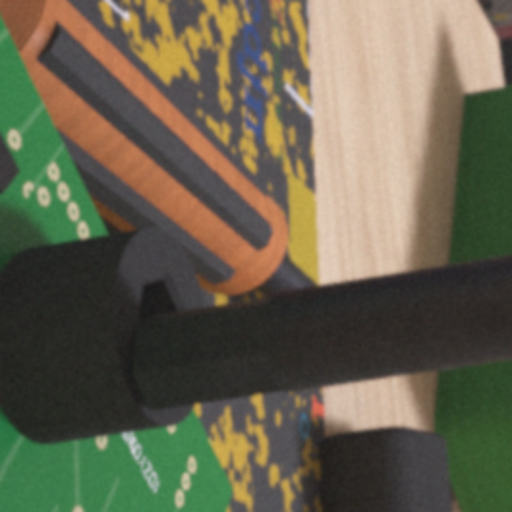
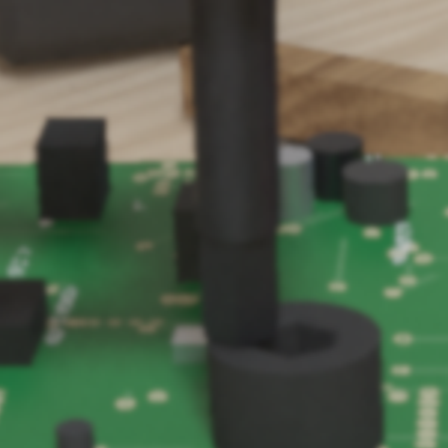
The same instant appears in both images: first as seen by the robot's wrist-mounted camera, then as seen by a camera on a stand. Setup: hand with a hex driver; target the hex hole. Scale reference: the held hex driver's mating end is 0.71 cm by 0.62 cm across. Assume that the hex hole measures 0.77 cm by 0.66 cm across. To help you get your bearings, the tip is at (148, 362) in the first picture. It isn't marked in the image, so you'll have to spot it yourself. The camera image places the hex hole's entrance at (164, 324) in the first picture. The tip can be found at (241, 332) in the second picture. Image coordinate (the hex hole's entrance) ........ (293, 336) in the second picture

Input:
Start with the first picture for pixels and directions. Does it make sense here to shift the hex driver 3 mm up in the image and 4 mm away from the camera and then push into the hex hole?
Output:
No. Tilt the hex driver's back end 2° toward the camera, pivoting on its tip. Then make that move, and push it straight in.
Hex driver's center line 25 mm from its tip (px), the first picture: (491, 309)
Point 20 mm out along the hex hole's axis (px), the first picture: (422, 283)
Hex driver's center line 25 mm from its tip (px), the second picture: (234, 54)
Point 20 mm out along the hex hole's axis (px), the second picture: (283, 112)
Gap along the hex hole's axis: 0 mm
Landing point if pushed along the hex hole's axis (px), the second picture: (241, 335)
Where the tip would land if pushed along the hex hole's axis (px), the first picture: (144, 363)
